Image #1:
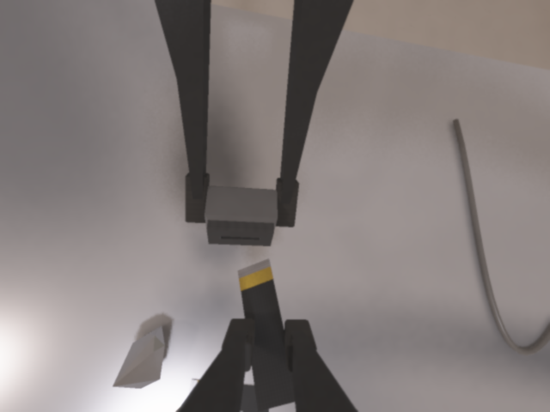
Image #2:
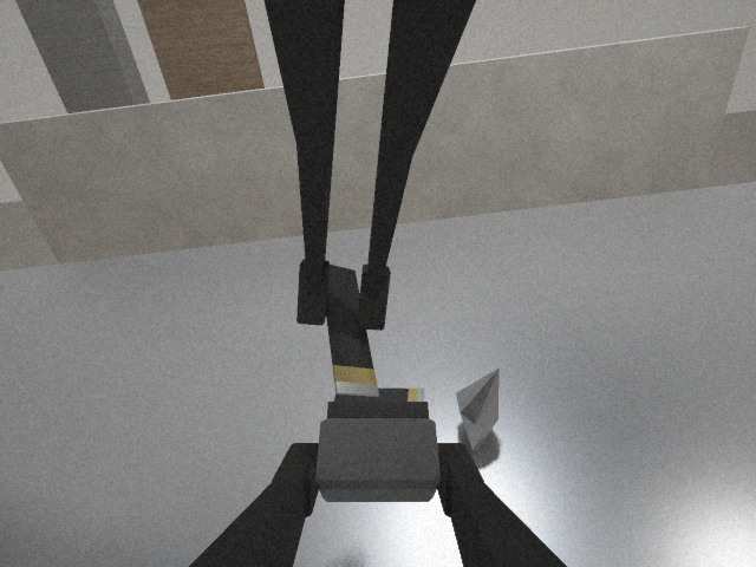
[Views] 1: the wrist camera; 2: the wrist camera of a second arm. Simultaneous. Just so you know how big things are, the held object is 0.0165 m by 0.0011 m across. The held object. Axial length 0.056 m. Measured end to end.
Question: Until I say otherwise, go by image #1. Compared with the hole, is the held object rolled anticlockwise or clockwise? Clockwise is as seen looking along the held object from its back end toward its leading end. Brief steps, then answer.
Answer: Across its leading end, its midline runs from (238, 271) to (268, 258)
Matched to the hole, that would run from (235, 267) to (270, 262)
So it's rolled about 32° anticlockwise
Final answer: anticlockwise

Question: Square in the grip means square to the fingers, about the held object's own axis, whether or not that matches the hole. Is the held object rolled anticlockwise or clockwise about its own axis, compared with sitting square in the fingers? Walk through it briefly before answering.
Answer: Across its leading end, its midline runs from (238, 271) to (268, 258)
Square in the fingers, that would run from (235, 268) to (270, 261)
So it's rolled about 26° anticlockwise
Final answer: anticlockwise

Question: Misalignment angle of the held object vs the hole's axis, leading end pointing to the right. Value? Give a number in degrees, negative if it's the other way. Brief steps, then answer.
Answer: Leading end at (253, 265)
50 mm back along its center line: (274, 386)
If it were straight, that would be at (250, 389)
The difference has a component of 23.9 px to the right
At about 2.65 px/mm, that's 23.9 / 2.65 = 9.0 mm
Its back end leans asin(9.0 / 50) = 10° that way, so its leading end points to the left
Final answer: -10

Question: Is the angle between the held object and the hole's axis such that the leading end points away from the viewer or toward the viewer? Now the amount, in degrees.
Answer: 3 degrees away

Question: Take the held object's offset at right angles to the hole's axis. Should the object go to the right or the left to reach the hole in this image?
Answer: The left

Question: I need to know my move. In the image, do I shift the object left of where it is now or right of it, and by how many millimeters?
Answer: Left of it, 6.5 mm

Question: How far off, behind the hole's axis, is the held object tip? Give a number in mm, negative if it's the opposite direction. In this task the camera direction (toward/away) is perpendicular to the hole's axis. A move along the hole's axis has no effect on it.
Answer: 8.5

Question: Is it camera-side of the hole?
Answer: No.
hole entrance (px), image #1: (240, 238)
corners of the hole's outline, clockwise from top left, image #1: (220, 236), (259, 238), (259, 240), (220, 238)
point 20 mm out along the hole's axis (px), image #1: (238, 280)
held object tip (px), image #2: (358, 394)
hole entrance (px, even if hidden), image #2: (377, 411)
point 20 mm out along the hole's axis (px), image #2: (378, 354)
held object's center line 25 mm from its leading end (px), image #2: (348, 331)
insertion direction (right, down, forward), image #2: [0.00, 0.77, -0.64]
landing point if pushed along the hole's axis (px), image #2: (357, 421)
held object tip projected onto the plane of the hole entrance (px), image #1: (253, 246)
